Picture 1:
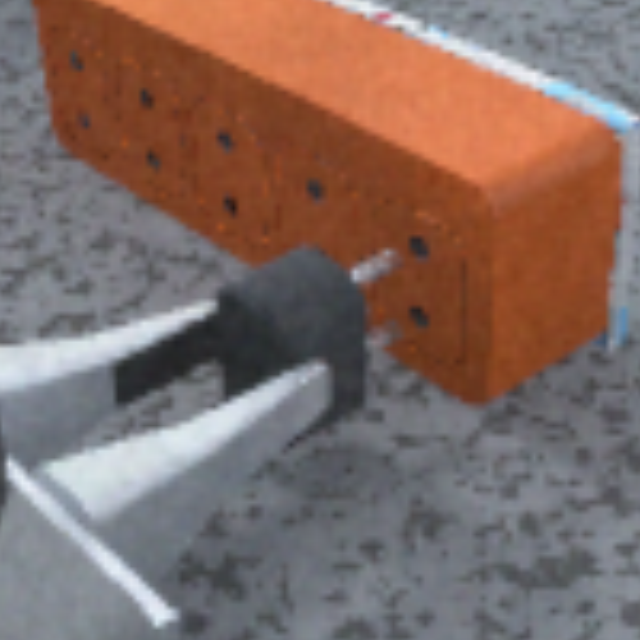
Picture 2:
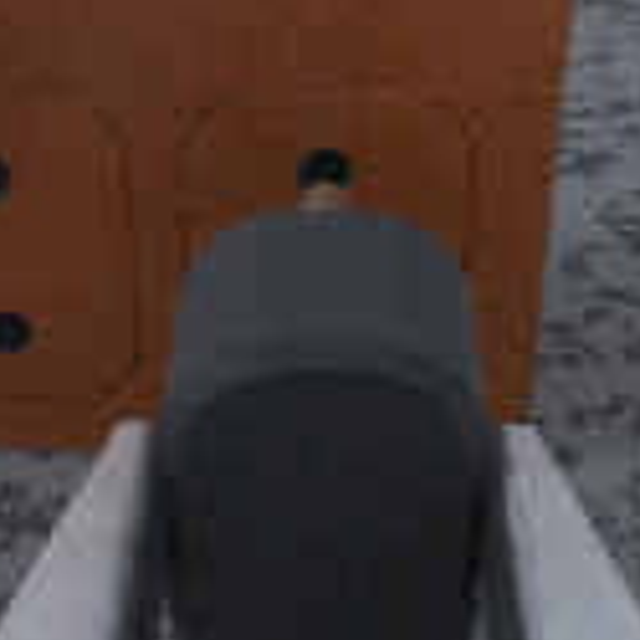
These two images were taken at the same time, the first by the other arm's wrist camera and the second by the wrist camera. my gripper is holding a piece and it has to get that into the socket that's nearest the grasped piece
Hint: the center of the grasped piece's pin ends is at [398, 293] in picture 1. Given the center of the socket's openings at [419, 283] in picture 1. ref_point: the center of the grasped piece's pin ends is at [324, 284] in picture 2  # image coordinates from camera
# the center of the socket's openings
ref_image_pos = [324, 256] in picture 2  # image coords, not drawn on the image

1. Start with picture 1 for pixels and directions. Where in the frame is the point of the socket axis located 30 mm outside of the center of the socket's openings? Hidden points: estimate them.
[318, 337]
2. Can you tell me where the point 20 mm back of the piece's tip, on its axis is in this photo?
[330, 328]
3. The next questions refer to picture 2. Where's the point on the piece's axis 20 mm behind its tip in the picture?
[323, 394]
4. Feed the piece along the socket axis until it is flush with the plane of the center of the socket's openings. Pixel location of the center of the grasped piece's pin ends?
[324, 253]
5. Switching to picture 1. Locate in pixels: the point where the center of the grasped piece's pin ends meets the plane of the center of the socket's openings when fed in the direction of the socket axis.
[419, 282]
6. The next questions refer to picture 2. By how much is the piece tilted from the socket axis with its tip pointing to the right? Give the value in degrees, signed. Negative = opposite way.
0
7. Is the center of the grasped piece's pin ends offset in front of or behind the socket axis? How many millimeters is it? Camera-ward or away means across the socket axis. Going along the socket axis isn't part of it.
0 mm
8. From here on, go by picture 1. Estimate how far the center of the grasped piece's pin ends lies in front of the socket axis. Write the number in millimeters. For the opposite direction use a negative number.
0
